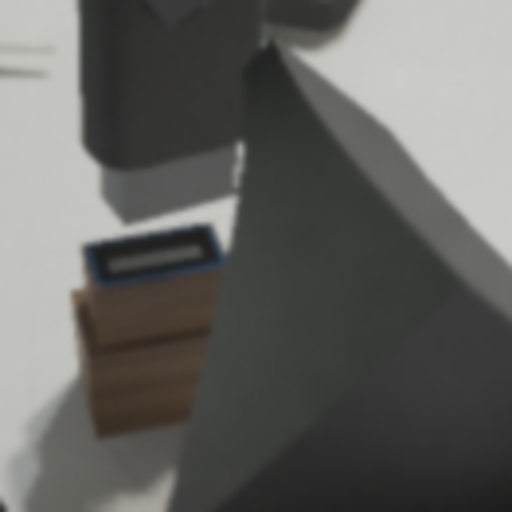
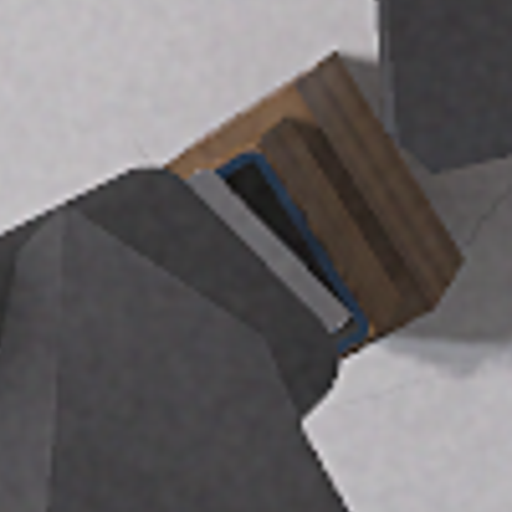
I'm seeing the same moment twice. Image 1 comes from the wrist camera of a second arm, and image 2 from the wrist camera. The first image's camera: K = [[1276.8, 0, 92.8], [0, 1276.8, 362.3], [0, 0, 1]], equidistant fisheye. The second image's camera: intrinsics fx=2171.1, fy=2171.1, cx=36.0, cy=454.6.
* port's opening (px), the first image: (155, 254)
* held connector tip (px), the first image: (167, 197)
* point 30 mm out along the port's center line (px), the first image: (145, 72)
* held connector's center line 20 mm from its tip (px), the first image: (171, 65)
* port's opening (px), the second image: (266, 268)
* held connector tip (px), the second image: (248, 272)
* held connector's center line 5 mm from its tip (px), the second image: (228, 286)
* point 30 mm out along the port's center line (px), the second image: (168, 373)
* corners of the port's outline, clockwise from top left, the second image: (173, 208), (253, 158), (361, 328), (279, 374)
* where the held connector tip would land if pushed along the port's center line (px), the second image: (282, 237)
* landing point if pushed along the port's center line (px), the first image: (170, 264)
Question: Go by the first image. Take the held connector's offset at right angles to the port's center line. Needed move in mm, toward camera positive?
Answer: -2.3 mm
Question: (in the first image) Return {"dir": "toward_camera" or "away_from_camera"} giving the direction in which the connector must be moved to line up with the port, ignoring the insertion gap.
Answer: {"dir": "away_from_camera"}
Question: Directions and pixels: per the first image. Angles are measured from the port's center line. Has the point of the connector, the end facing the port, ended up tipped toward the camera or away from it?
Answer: Toward the camera
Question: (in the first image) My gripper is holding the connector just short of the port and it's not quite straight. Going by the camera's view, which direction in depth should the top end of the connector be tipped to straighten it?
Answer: Toward the camera
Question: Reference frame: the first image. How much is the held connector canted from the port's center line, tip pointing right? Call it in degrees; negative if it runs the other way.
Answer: -3
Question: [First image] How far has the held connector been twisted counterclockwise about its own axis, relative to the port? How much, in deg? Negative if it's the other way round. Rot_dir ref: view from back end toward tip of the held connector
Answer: 14
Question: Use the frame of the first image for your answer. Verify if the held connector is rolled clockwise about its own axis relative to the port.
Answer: no
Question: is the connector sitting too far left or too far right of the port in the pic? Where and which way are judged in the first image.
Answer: too far right
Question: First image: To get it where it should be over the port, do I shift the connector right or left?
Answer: left
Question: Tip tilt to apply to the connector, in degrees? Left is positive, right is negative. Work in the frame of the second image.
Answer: +4°
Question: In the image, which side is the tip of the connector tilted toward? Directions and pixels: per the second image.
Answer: Right
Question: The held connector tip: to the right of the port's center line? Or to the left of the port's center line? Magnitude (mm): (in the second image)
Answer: right, 1.3 mm
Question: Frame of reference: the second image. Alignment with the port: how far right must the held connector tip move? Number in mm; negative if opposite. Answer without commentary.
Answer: -1.3
